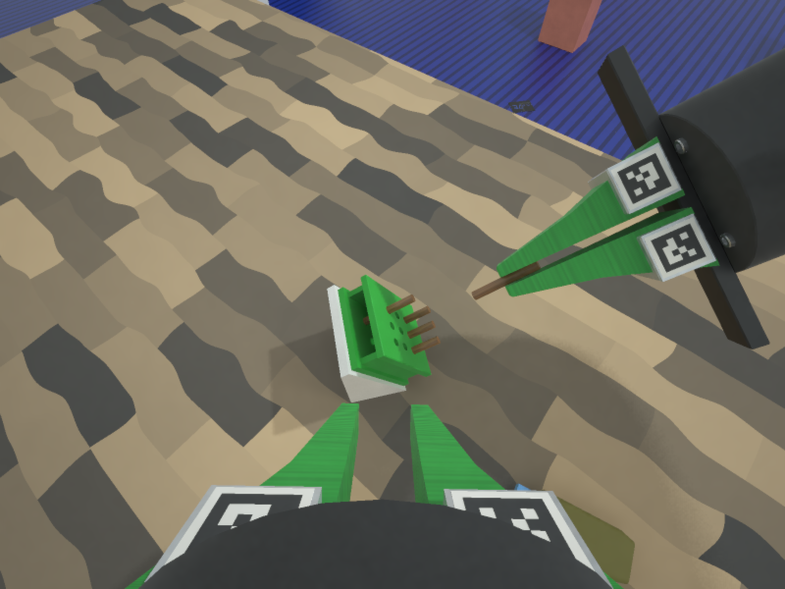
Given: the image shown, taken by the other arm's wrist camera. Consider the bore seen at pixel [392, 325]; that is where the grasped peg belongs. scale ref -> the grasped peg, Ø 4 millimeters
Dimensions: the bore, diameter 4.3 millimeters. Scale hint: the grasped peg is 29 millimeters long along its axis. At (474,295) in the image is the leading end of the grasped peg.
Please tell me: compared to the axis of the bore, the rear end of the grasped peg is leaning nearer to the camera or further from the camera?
nearer

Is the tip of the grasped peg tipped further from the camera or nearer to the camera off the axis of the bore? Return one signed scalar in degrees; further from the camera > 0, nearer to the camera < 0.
8.7

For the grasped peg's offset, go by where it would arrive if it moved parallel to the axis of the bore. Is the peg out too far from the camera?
No

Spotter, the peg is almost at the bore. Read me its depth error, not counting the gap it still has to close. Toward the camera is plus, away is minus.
+7 mm

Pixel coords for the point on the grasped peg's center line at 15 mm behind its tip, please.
(505,280)

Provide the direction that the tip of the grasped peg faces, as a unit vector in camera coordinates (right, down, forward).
[-0.76, 0.43, 0.49]

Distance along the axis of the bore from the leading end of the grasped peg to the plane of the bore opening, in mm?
44 mm

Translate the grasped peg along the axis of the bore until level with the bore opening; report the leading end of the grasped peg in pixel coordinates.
(389,335)

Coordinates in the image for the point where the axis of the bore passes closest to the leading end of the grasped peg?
(473,287)
